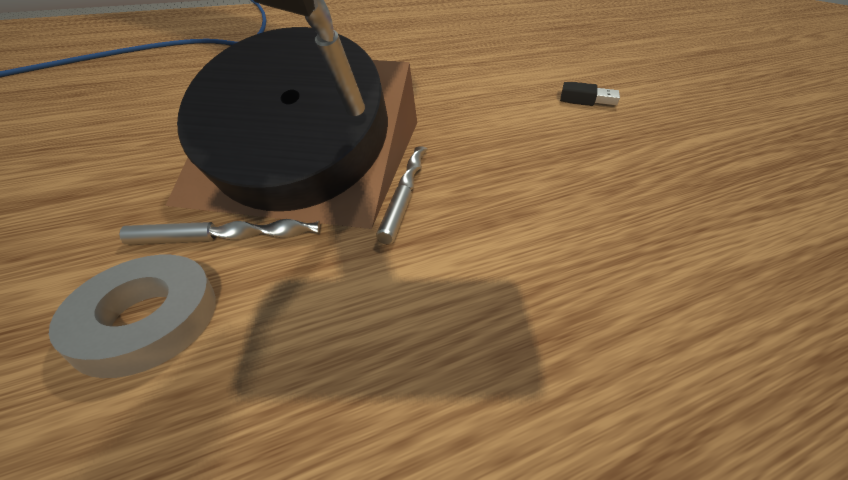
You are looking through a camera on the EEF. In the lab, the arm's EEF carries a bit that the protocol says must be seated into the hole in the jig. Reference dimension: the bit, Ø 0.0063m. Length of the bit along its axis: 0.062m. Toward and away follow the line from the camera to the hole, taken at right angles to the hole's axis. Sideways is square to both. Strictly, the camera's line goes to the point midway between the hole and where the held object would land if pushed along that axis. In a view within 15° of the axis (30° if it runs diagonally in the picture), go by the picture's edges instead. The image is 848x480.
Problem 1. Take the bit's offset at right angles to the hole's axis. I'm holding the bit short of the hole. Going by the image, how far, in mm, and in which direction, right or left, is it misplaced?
18.9 mm, right
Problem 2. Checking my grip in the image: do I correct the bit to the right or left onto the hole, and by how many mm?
Left, 18.9 mm
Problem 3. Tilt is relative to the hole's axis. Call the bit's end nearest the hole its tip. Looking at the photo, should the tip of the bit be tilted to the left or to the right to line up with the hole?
To the left.
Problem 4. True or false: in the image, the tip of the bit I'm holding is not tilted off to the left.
True
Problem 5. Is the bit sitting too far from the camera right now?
No
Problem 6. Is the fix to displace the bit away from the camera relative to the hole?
Yes
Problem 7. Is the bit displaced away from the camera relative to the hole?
No
